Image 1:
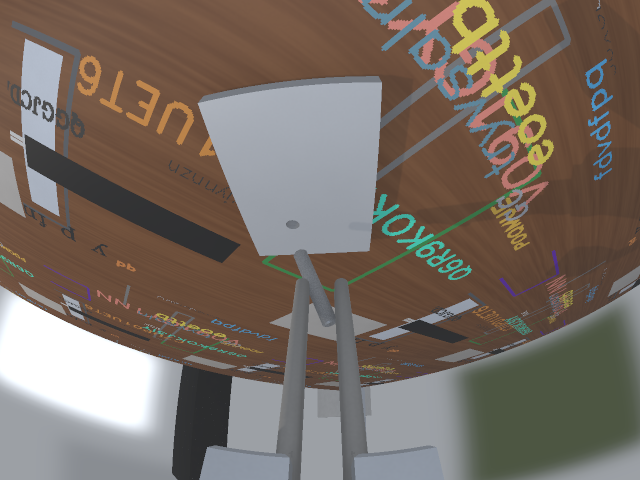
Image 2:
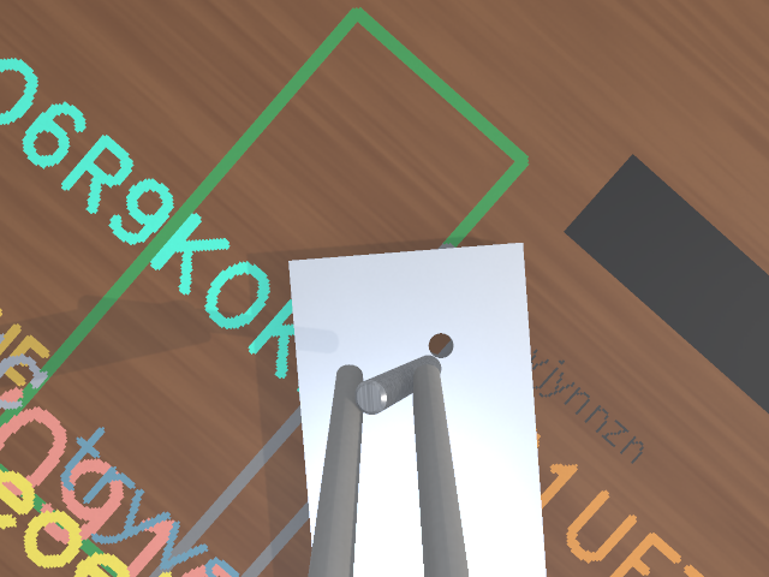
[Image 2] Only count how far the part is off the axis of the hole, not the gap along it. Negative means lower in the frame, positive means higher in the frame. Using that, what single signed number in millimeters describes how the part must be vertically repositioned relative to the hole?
+2.3 mm
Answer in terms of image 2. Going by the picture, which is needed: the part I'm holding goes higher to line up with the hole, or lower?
higher
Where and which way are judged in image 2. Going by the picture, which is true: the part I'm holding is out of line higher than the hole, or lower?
lower
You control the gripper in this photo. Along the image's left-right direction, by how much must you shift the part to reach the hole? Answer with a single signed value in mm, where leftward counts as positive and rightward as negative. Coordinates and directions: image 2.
-3.9 mm
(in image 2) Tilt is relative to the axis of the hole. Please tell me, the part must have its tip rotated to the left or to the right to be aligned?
To the left.
